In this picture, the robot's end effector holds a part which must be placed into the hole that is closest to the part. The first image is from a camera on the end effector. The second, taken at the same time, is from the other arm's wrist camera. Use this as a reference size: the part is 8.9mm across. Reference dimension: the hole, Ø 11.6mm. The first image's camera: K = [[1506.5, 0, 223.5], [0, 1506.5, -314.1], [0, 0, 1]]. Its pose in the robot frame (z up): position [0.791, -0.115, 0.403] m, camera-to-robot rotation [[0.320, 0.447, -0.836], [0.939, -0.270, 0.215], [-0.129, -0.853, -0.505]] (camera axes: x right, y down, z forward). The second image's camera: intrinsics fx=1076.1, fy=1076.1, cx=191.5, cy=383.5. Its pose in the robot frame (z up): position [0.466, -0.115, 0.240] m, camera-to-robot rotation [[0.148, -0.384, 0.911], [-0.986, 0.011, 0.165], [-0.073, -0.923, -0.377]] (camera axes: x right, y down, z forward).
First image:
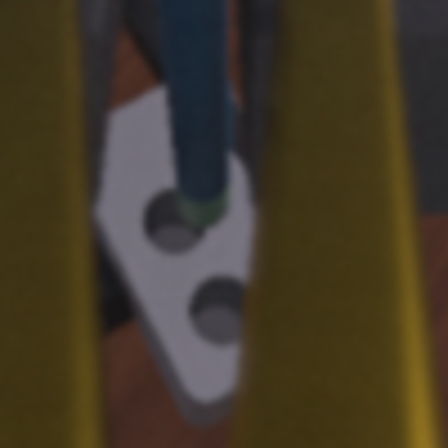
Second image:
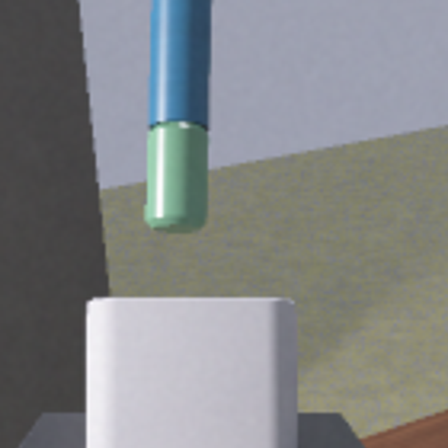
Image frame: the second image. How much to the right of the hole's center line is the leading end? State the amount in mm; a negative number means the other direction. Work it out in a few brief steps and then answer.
Leading end at (176, 229), hole at (202, 322)
Gap along the axis ≈ 14.2 mm
Pushed straight in, it lands at (176, 325)
Its miss has a component of 26.6 px to the left
Scale that way ≈ 6.95 px/mm
Offset = 26.6 / 6.95 = 3.8 mm
Answer: -3.8

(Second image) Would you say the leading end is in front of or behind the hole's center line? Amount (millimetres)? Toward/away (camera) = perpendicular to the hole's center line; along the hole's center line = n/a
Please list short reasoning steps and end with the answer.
The second image: leading end at (176, 229), hole at (202, 322)
The first image: leading end at (204, 203), hole at (175, 220)
Let g be the gap along the axis, d the offset away from the second image's camera, and s the offset to the right in the second image
s ≈ -3.8 mm
In the second image it looks 13.6 mm out along the axis: 0.99 g - 0.14 d = 13.6
In the first image it looks 2.8 mm out along the axis: 0.25 g - 0.84 d - 0.48 s = 2.8
Solving: g = 14.2 mm, d = 3.1 mm
Answer: behind, 3.1 mm

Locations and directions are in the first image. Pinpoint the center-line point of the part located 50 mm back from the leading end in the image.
(197, 97)

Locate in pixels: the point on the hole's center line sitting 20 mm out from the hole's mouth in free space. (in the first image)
(175, 188)

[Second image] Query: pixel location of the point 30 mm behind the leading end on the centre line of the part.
(181, 27)

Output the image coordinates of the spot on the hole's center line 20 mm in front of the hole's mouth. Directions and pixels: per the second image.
(202, 184)

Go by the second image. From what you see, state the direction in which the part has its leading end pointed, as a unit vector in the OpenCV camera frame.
[-0.02, 1.00, -0.04]

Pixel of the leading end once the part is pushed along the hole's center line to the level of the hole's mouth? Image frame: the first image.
(202, 225)

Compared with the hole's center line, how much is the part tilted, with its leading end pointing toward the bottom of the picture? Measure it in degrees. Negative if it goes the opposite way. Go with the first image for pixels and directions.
1

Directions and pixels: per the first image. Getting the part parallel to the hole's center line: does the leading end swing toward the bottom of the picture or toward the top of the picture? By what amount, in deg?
up, 1 deg

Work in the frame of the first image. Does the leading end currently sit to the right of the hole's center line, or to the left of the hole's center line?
right
